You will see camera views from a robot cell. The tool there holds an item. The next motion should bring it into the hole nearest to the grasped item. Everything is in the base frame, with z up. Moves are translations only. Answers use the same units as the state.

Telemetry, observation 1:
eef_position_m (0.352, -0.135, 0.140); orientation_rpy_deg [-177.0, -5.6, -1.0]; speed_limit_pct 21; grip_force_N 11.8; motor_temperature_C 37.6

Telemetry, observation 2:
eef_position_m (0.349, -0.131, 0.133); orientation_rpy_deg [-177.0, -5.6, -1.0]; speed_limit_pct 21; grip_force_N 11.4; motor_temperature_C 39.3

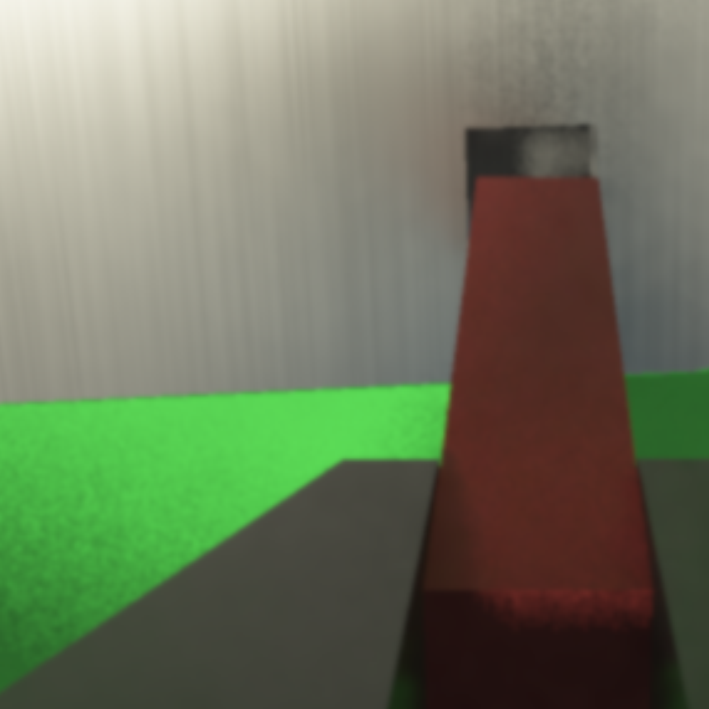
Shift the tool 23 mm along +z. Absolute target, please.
(0.349, -0.131, 0.156)
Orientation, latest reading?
[-177.0, -5.6, -1.0]
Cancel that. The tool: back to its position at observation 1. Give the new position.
(0.352, -0.135, 0.140)
